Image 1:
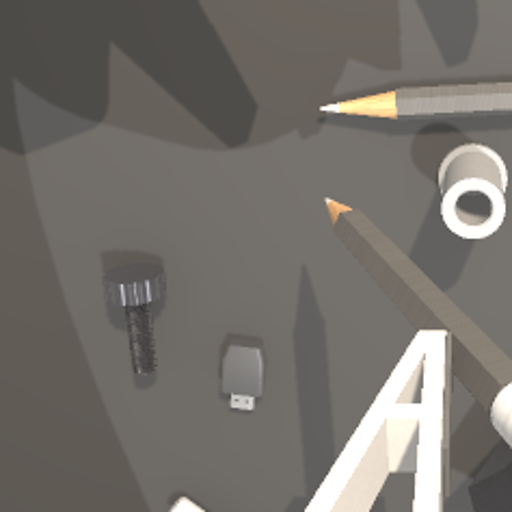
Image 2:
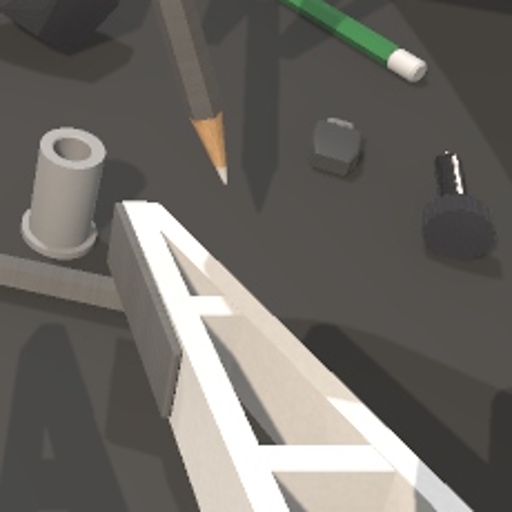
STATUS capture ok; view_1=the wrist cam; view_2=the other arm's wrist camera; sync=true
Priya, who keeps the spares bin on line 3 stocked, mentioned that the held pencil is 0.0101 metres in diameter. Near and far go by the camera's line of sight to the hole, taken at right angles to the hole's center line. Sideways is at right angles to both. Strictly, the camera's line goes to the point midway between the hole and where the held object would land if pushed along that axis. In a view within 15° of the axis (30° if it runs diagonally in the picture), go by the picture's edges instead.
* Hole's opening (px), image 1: (473, 208)
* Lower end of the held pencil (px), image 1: (326, 200)
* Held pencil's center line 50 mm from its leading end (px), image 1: (382, 259)
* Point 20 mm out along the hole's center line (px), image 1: (474, 232)
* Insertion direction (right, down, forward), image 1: [0.00, -0.31, 0.95]
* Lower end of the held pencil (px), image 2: (225, 182)
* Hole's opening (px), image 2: (72, 147)
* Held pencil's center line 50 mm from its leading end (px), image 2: (181, 28)
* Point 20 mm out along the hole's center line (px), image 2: (82, 92)
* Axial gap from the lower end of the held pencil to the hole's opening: 2.6 mm
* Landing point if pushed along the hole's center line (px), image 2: (223, 189)
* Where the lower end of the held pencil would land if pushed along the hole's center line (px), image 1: (328, 197)

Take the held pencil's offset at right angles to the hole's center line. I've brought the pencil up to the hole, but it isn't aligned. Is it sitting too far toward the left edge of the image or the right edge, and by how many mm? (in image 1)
The left edge, 41.8 mm

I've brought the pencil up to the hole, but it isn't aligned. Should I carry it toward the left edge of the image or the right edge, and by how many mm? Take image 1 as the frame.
The right edge, 41.8 mm

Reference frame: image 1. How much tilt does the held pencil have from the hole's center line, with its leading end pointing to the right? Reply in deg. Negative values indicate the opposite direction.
-23

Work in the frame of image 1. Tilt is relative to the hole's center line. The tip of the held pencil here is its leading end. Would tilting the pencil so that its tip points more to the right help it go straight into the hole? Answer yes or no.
yes
